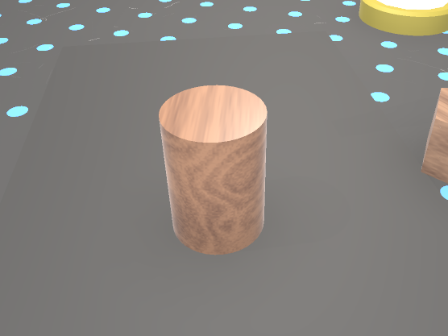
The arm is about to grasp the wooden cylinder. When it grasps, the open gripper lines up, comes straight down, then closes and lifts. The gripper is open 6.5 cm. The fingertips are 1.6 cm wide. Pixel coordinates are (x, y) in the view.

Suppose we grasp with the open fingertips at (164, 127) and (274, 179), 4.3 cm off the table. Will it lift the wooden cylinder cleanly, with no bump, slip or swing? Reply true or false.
true
